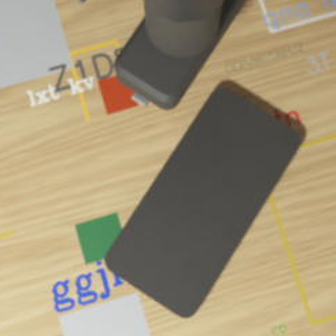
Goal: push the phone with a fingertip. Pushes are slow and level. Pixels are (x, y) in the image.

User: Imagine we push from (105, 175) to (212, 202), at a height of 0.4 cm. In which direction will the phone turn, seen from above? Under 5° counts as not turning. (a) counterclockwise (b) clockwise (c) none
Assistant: c
